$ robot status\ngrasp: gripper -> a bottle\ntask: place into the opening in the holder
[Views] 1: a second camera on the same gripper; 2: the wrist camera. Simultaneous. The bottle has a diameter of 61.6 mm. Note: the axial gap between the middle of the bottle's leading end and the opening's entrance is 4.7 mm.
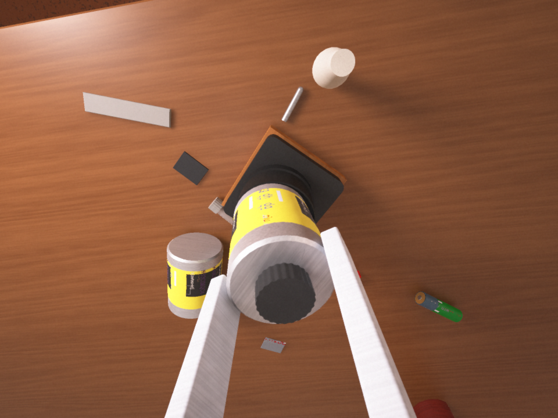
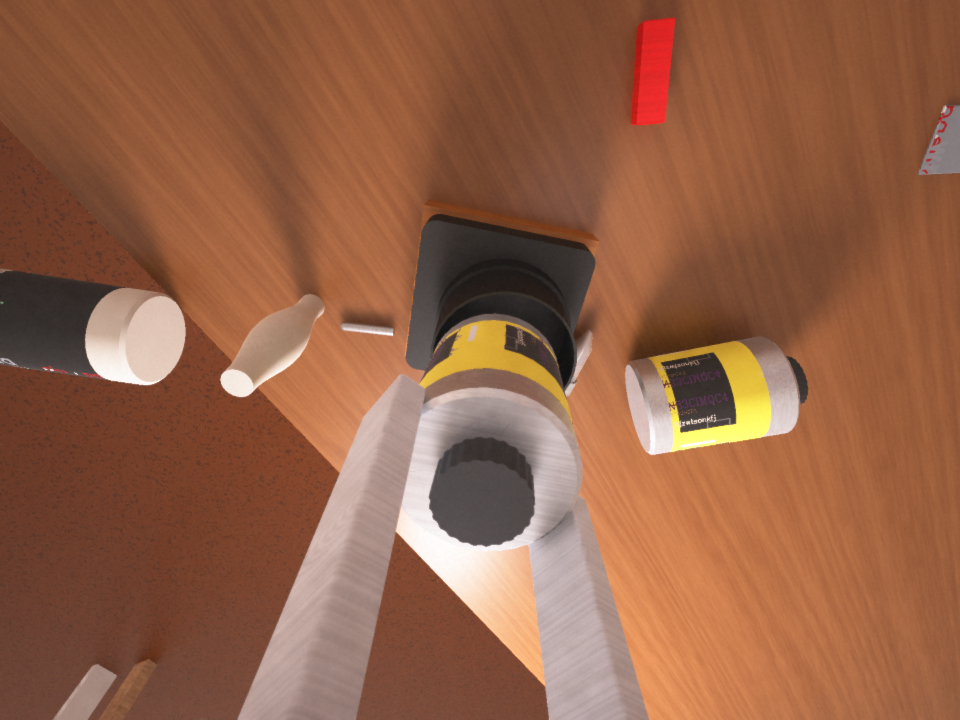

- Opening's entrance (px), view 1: [274, 221]
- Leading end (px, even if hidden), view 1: [271, 217]
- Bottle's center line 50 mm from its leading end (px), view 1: [277, 251]
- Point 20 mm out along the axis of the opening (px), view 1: [273, 232]
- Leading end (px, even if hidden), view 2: [494, 373]
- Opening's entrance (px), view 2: [503, 361]
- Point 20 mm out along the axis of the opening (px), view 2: [503, 382]
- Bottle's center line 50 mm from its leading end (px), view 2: [489, 425]
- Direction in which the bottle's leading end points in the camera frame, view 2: [0.07, -0.37, 0.93]
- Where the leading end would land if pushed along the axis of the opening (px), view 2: [494, 369]
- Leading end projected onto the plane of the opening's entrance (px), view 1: [271, 215]

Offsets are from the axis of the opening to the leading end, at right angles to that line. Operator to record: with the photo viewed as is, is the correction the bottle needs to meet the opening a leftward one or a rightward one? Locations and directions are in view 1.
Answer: Rightward

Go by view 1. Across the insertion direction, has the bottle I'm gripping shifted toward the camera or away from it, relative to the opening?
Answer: It has shifted toward the camera.

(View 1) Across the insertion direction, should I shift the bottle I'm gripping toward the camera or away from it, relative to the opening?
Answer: I should shift it away from the camera.

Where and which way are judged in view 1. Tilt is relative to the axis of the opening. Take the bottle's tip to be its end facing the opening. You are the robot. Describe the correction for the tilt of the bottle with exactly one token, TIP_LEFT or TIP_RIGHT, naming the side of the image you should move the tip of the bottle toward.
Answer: TIP_RIGHT

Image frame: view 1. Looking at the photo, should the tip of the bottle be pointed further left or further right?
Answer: It should be pointed further right.
